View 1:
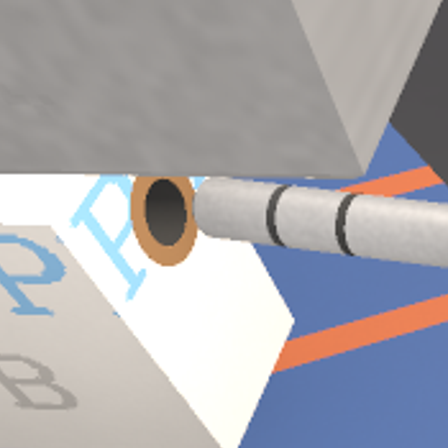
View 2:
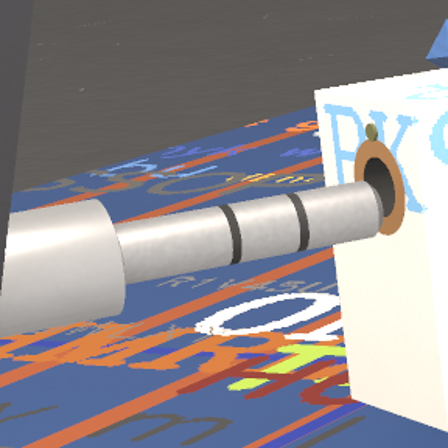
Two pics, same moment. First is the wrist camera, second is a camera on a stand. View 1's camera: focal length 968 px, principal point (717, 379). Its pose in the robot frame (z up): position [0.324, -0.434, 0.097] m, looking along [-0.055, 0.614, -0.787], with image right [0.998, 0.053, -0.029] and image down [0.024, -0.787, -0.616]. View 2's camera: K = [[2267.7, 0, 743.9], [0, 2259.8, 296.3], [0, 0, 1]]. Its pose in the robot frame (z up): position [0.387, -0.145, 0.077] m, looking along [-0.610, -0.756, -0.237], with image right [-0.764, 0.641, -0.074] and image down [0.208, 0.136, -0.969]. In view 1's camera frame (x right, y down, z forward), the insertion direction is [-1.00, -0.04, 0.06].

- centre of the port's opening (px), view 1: (166, 212)
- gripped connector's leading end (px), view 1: (206, 206)
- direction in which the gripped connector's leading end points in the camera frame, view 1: [-0.98, -0.14, 0.14]
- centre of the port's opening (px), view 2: (379, 187)
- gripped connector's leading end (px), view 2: (375, 207)
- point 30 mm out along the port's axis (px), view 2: (126, 238)
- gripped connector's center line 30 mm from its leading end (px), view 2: (105, 257)
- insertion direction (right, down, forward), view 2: [0.77, -0.21, 0.60]
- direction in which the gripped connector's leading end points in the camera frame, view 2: [0.85, -0.19, 0.50]
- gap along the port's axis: 2.4 mm
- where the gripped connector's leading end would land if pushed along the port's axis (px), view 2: (393, 203)
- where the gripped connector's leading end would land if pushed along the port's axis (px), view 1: (184, 205)
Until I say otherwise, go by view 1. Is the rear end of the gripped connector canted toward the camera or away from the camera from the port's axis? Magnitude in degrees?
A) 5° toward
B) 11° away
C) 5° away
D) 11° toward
A
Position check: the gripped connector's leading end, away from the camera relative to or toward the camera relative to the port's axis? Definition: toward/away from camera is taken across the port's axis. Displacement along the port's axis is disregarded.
away
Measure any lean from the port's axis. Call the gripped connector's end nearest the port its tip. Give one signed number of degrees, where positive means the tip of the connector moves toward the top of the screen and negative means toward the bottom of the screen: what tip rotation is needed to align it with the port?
-5
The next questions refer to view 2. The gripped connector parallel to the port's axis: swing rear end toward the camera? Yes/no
yes
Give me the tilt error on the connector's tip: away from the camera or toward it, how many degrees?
Toward the camera, 7°
